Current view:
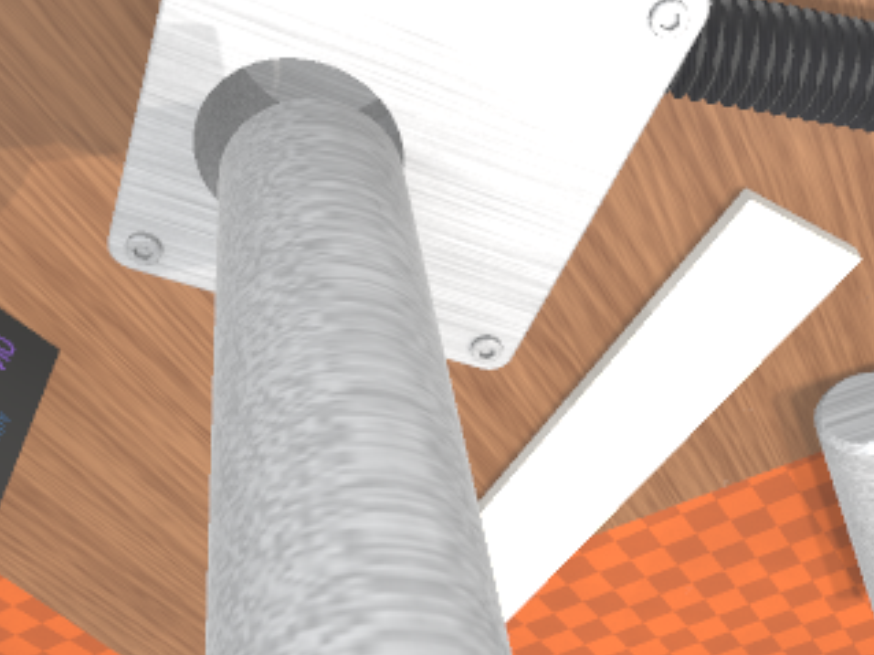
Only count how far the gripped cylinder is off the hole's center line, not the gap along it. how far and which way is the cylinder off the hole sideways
2 mm right
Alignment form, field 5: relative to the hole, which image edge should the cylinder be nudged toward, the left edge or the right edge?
Left edge
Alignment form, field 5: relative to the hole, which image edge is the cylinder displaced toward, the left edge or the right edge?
Right edge
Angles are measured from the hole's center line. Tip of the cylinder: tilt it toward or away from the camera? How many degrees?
Toward, 2.2°
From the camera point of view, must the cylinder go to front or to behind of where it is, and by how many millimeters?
To front, 2 mm
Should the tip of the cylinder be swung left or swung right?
It should be swung right.
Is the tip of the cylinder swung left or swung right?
It's swung left.
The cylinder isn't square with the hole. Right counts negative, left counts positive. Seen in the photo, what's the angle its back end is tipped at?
-7.0°
